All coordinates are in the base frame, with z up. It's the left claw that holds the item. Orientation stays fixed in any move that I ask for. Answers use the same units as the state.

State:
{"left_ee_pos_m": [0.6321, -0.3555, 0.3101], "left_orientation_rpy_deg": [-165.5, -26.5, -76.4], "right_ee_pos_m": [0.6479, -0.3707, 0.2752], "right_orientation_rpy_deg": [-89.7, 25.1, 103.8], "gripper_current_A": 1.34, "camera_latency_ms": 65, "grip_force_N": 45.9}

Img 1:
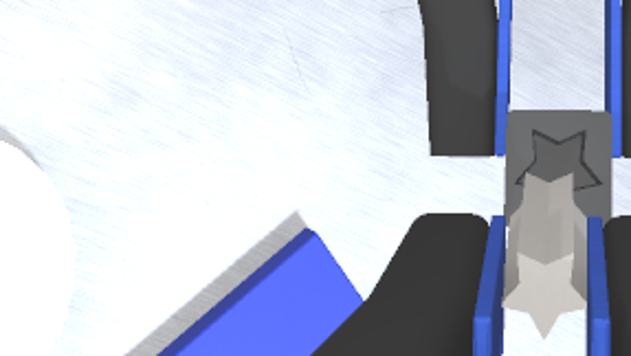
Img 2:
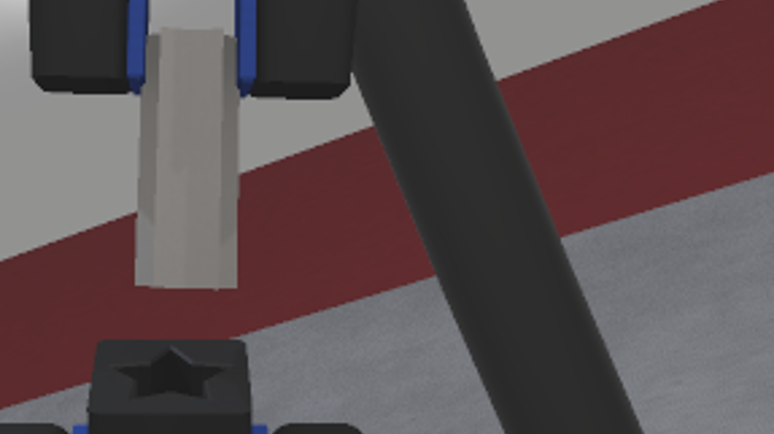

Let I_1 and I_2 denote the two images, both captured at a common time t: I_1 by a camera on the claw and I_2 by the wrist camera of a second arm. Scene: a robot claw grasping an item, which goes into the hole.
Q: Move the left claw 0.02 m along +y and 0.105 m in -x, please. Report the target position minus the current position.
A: [-0.1050, 0.0200, 0.0000]
